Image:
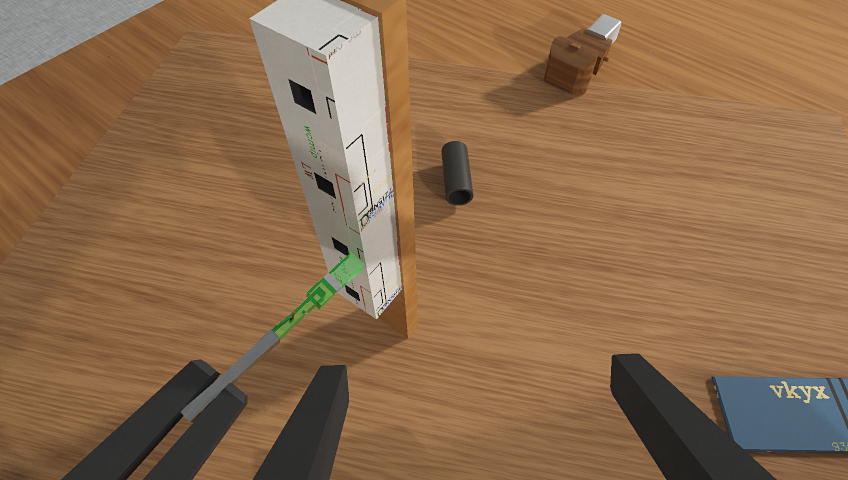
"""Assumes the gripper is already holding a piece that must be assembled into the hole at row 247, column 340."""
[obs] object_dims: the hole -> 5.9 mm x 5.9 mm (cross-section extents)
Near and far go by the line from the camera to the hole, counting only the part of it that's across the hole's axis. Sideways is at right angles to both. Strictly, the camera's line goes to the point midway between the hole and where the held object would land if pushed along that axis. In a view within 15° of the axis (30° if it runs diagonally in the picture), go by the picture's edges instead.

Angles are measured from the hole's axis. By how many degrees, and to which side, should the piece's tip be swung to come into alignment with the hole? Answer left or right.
4 degrees, left
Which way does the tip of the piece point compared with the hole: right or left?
Right
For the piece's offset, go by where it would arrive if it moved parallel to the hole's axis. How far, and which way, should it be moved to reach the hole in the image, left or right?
6.0 mm left
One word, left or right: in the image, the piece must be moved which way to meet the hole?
left
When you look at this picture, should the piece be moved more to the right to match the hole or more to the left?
left
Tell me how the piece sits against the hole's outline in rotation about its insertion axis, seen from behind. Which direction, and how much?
Clockwise, 21 degrees
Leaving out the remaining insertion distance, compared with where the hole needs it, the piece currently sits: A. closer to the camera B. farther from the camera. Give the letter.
A
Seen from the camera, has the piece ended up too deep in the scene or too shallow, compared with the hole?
Too shallow
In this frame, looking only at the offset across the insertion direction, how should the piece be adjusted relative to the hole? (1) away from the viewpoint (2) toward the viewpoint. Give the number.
1
